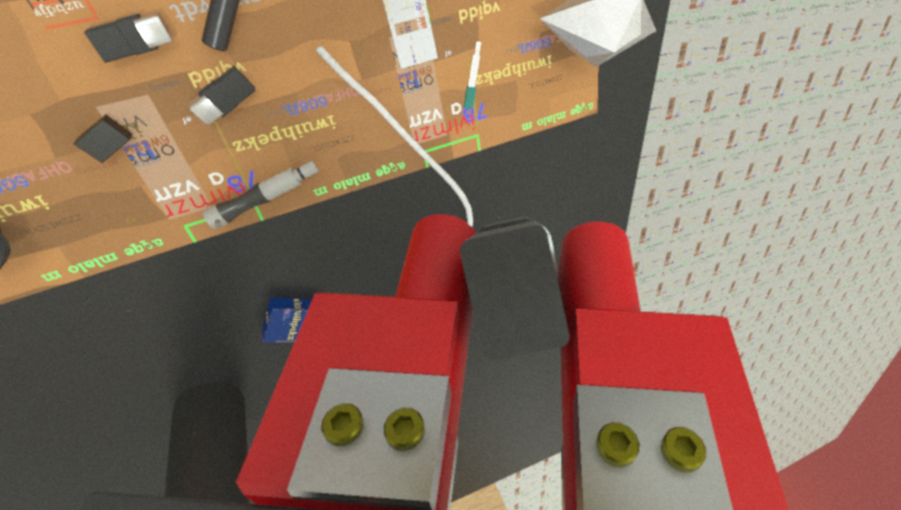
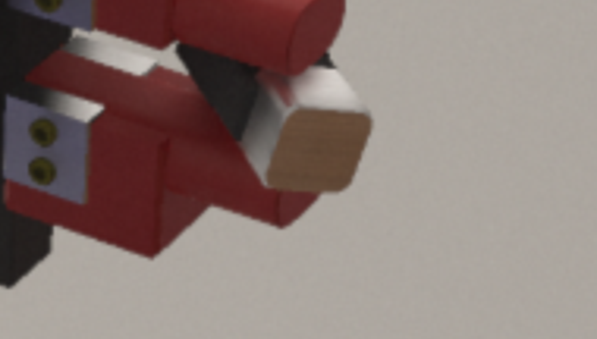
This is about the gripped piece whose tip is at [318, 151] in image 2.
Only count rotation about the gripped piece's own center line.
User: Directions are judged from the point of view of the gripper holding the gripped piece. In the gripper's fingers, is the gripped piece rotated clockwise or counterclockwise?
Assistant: Counterclockwise

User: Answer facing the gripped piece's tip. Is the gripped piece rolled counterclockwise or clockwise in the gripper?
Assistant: Clockwise

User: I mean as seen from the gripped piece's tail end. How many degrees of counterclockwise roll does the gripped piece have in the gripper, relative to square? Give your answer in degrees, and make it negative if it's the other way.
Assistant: 15.1
